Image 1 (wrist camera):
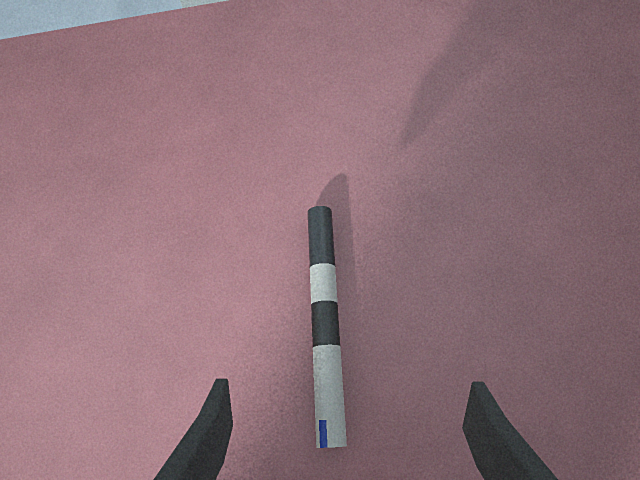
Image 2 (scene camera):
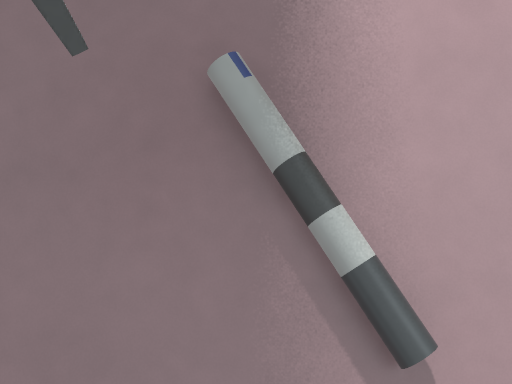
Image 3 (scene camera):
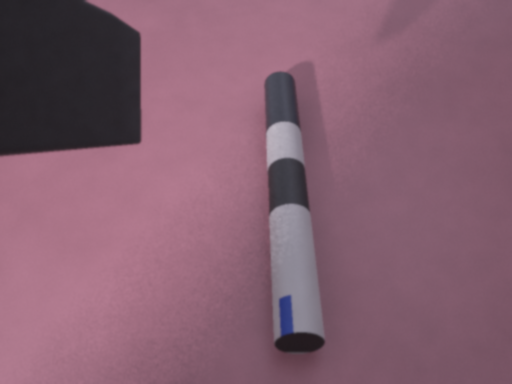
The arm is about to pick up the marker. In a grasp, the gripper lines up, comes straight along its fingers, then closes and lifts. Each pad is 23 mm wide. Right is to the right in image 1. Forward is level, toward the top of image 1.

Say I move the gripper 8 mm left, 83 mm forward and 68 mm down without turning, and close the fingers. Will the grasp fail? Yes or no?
Yes

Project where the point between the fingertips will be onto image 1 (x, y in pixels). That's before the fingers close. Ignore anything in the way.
(323, 260)

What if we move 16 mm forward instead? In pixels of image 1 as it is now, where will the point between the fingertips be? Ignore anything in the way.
(347, 358)
